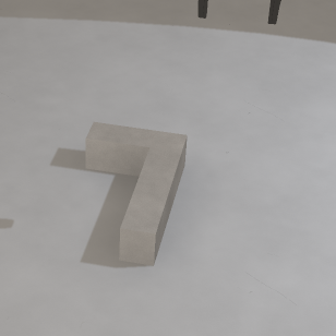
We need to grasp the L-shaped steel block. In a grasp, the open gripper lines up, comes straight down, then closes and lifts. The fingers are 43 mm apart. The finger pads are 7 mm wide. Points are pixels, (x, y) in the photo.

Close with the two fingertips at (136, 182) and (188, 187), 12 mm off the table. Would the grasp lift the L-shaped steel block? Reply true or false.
true
